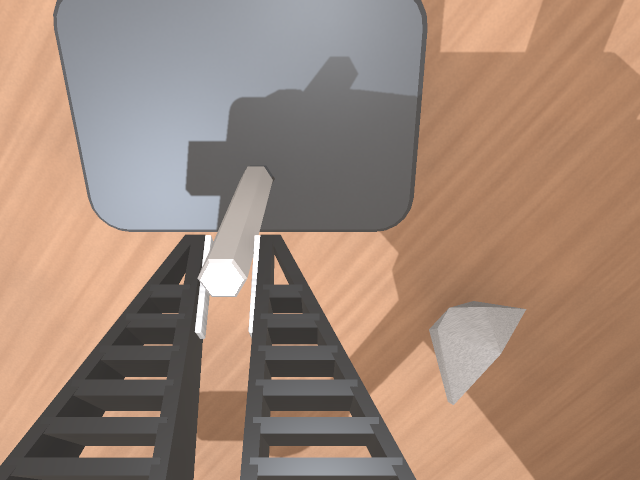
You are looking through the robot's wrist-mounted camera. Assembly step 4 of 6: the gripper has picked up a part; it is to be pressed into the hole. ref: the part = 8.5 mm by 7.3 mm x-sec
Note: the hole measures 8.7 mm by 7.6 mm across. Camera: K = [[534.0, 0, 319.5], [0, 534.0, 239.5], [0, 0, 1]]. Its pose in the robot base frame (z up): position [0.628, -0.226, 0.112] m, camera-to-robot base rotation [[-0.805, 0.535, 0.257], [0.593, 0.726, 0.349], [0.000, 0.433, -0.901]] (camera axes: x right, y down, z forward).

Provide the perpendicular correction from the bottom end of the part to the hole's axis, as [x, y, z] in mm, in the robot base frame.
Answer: [1.0, 1.3, 0.0]

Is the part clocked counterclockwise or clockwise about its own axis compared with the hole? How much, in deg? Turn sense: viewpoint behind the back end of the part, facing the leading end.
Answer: 0.0°

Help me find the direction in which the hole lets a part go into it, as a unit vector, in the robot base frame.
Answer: [0.00, 0.00, -1.00]
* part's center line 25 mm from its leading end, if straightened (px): (244, 217)
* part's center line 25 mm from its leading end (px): (244, 215)
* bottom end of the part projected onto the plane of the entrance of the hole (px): (258, 173)
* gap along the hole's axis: 5.1 mm

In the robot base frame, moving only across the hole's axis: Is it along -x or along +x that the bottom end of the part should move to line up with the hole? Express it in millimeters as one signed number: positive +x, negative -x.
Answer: 1.0

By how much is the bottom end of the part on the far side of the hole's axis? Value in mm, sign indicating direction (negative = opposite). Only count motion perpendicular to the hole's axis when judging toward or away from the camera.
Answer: -1.5
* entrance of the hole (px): (258, 178)
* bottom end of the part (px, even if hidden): (256, 179)
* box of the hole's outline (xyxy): [243, 165, 274, 192]

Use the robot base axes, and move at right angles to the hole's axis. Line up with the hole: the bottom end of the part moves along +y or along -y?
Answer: +y
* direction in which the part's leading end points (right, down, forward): [0.00, -0.42, 0.91]
